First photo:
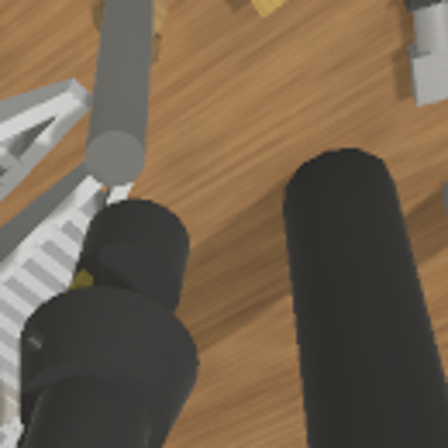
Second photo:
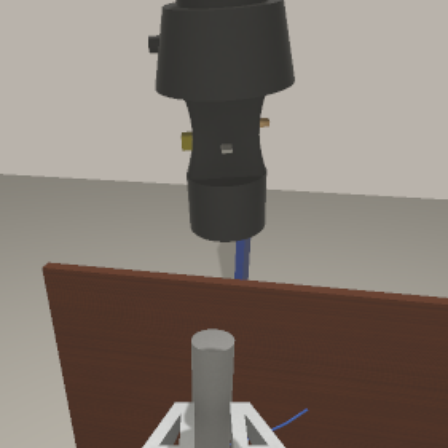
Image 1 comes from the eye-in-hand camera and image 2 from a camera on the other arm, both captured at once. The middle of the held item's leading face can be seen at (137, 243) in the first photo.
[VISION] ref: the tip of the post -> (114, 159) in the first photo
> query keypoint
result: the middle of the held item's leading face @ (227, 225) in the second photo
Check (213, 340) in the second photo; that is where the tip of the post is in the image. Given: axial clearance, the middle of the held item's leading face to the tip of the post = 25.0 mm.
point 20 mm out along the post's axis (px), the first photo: (108, 229)
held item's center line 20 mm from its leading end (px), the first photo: (114, 332)
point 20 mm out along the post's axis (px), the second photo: (214, 255)
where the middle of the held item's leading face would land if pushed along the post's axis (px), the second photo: (224, 331)
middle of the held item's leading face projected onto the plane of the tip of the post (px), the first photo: (142, 154)
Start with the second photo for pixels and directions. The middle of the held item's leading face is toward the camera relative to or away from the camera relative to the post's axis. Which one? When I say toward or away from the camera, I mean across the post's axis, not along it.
away
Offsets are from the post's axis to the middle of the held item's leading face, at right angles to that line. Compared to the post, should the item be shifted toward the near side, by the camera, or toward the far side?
Toward the near side, 3.9 mm.
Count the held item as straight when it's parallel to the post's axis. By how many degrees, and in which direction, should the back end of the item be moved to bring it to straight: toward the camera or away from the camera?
6°, away from the camera
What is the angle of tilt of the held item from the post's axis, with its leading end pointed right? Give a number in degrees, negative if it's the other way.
3
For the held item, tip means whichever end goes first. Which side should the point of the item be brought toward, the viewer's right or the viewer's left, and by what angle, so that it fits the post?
The viewer's left, 3°
